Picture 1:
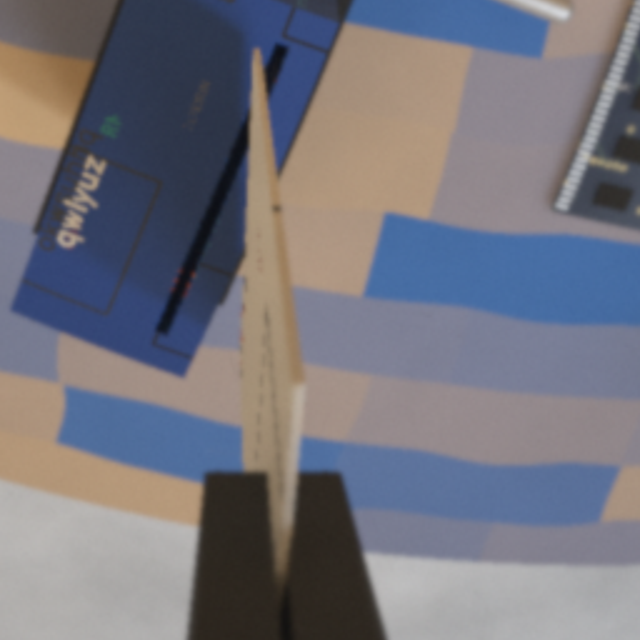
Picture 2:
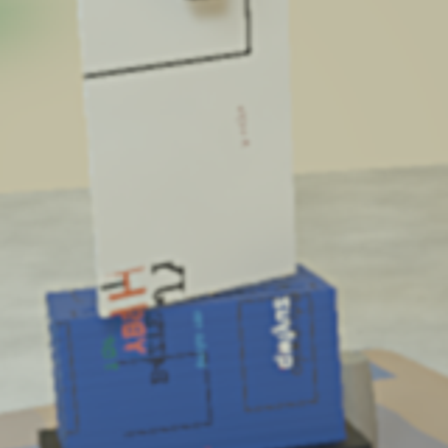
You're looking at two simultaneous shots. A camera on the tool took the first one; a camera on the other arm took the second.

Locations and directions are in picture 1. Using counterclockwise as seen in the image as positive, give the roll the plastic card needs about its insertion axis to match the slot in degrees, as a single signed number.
-18.5

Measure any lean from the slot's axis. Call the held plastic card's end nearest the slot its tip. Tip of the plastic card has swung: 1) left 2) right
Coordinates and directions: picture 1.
1

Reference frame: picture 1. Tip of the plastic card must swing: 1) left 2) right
2

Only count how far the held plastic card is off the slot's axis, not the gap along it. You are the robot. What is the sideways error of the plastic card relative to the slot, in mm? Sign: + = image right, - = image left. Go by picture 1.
+5.1 mm
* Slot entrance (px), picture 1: (218, 199)
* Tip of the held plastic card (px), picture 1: (249, 210)
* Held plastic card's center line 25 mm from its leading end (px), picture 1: (254, 288)
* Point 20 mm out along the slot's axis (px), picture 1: (205, 254)
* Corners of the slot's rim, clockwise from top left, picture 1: (274, 44), (288, 49), (166, 334), (154, 330)
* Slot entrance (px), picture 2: (194, 297)
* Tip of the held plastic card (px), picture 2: (201, 294)
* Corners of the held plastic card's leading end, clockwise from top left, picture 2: (105, 315), (289, 273), (291, 274), (107, 316)
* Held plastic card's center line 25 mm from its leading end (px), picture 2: (196, 193)
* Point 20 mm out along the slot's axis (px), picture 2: (188, 217)
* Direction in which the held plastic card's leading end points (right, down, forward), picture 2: [0.07, 0.96, 0.26]
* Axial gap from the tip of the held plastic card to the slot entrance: 1.9 mm
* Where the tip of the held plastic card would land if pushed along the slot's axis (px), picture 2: (201, 301)
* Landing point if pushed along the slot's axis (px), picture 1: (250, 205)
